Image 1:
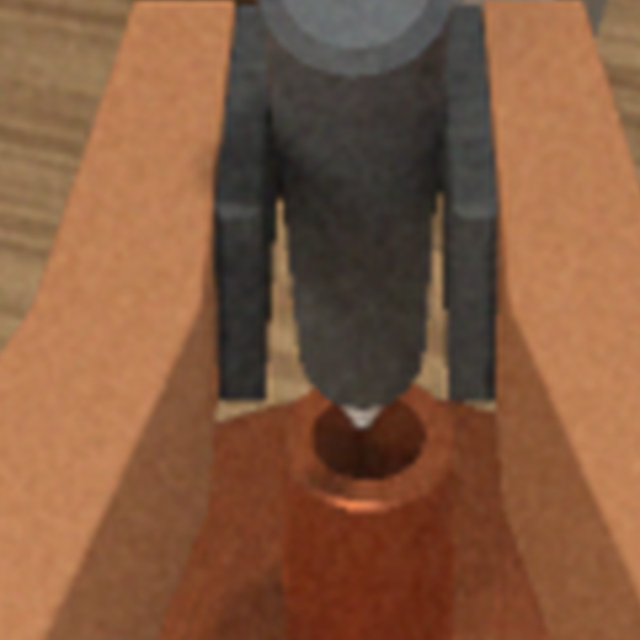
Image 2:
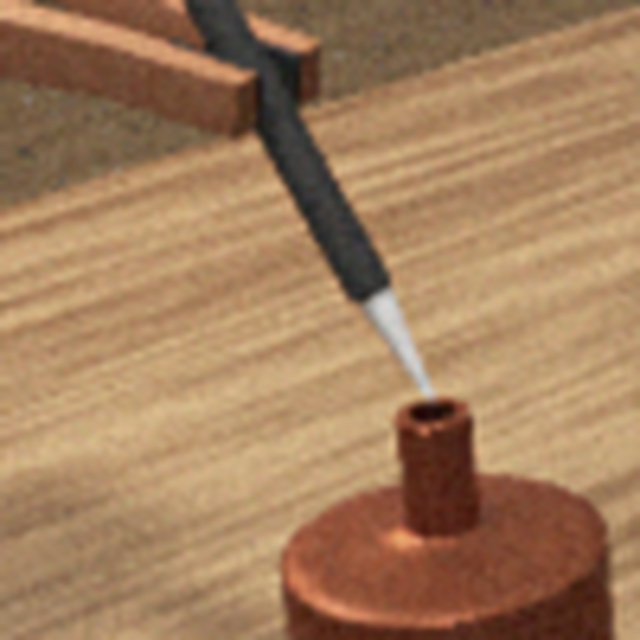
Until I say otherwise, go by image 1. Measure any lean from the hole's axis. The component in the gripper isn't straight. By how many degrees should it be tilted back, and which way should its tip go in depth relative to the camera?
30°, tip toward the camera
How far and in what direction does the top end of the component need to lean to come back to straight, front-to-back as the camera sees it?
30° away from the camera
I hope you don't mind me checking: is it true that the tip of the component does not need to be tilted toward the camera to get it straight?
No
